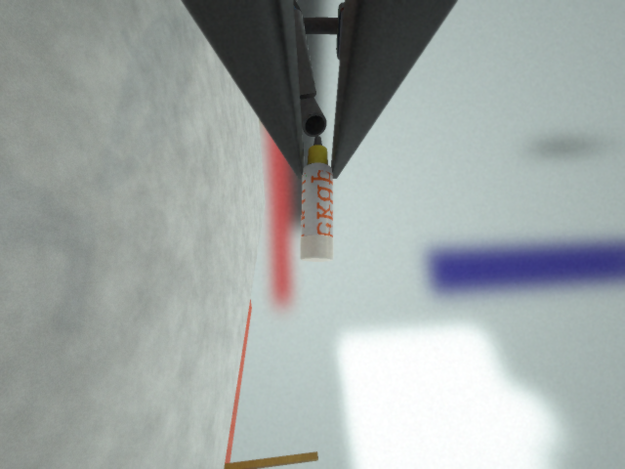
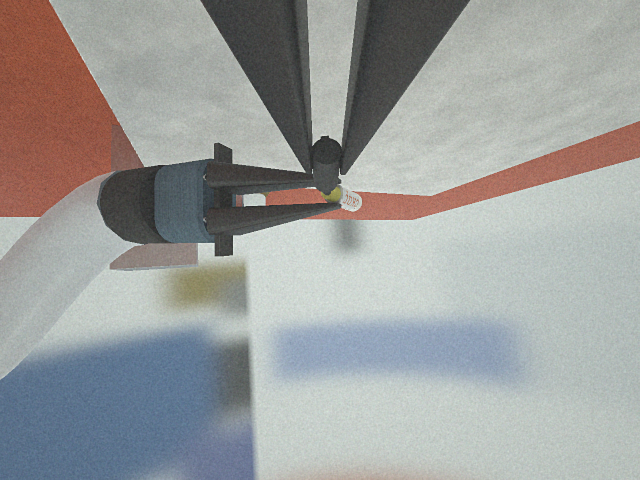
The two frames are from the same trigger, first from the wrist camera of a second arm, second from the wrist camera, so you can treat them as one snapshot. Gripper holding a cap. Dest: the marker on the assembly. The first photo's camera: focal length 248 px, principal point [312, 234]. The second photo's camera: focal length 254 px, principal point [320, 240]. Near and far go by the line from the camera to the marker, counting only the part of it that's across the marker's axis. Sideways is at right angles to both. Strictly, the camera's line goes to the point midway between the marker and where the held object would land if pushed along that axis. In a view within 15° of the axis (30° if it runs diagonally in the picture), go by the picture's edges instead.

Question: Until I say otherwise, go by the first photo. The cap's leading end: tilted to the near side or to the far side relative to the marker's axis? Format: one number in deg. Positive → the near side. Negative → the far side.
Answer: +25

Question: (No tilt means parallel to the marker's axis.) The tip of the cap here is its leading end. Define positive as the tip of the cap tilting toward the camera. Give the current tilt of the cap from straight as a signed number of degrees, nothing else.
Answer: 25

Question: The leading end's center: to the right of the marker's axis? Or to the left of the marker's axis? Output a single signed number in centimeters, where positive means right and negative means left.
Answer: -0.19

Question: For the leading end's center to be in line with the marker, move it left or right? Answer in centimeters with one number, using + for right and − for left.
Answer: +0.19

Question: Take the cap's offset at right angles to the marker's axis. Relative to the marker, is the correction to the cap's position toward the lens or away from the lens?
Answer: Toward the lens

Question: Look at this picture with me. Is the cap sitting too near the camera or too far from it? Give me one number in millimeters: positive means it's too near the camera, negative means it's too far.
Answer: -8.0 mm

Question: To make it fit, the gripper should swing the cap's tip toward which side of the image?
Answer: Left

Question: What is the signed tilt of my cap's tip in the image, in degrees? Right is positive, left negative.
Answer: 15°
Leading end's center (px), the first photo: [314, 125]
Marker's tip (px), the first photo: [317, 137]
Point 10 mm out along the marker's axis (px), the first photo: [318, 121]
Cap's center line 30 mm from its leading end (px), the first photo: [303, 102]
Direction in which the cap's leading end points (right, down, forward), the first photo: [0.24, 0.77, -0.59]
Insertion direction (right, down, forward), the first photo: [-0.01, 0.98, -0.22]
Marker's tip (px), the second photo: [322, 189]
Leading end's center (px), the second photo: [325, 181]
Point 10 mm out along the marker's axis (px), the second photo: [316, 186]
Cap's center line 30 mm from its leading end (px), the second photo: [326, 152]
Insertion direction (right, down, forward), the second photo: [0.42, -0.01, 0.91]
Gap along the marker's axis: 1.36 cm
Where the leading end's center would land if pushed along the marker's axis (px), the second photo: [333, 185]
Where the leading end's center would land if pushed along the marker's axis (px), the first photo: [314, 146]
